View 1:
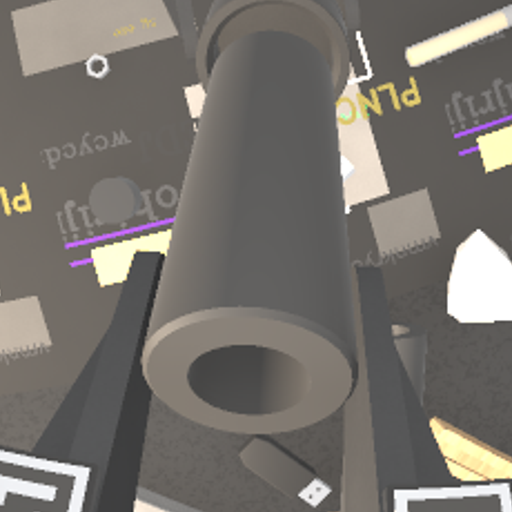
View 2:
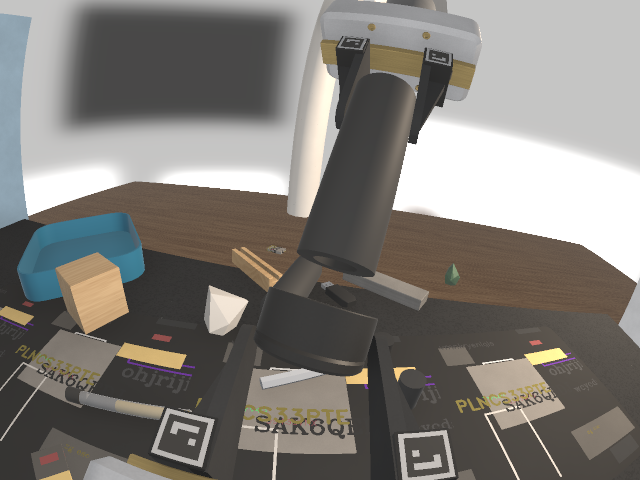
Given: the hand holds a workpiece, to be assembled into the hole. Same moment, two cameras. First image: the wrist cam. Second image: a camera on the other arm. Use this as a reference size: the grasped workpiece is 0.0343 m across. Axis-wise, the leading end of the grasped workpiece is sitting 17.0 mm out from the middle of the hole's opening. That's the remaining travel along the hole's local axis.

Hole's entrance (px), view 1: (273, 64)
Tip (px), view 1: (271, 87)
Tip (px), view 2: (335, 264)
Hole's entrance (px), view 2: (323, 303)
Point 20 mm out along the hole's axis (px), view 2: (337, 257)
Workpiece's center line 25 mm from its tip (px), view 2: (351, 210)
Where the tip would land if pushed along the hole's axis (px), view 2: (323, 303)
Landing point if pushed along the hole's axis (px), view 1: (273, 62)

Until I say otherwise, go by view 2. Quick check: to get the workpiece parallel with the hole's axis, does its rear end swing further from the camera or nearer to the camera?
Nearer

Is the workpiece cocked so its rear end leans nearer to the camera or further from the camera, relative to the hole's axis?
Further

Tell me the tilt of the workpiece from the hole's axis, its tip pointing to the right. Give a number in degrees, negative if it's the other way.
-1
